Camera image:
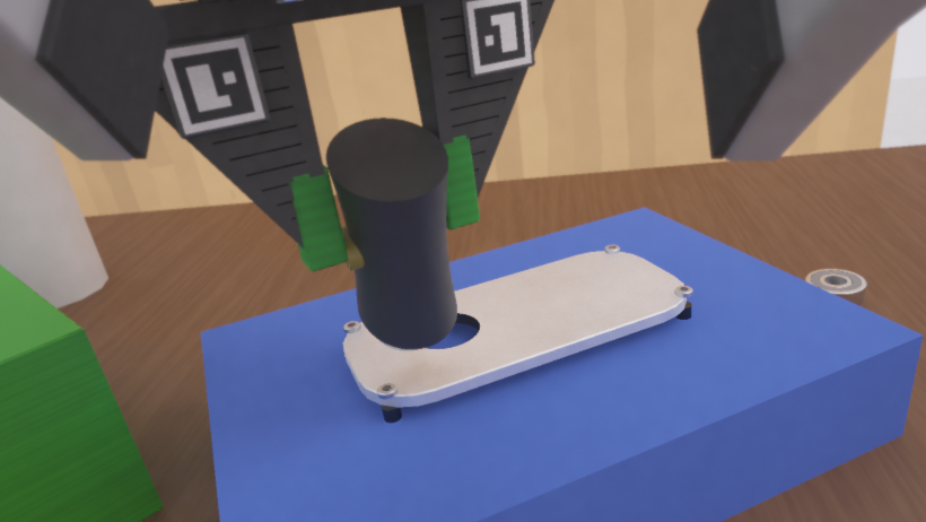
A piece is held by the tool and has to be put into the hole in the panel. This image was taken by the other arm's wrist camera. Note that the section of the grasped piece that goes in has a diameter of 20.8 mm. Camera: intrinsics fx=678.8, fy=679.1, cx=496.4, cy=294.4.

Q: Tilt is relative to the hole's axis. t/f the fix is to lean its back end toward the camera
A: false
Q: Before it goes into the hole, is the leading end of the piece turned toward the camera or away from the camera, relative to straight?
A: away
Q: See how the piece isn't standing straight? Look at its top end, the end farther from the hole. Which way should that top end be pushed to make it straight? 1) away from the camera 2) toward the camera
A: 1
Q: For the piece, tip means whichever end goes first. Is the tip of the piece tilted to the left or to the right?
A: The tip is tilted to the left.
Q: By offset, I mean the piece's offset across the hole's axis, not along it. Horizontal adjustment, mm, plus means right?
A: 10 mm
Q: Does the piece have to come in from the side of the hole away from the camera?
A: No
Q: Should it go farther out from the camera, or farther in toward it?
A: Farther out from the camera, 14 mm.
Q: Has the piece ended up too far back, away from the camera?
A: No
